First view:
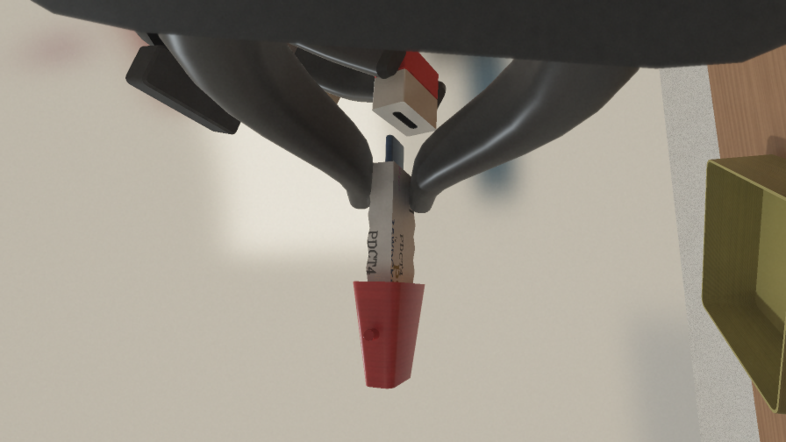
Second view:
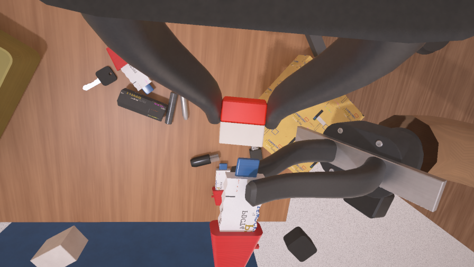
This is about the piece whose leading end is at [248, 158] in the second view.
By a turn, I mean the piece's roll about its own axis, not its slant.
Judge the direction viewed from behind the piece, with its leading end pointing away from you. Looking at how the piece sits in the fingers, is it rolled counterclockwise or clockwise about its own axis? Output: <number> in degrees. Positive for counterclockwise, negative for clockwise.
+21.0
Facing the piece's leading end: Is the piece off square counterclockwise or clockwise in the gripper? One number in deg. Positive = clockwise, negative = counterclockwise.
+21.0
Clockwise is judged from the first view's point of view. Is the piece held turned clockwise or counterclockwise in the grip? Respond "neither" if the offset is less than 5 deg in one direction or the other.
Counterclockwise
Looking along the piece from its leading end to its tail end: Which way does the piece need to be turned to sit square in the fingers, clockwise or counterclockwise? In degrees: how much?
Counterclockwise, 21.0 deg
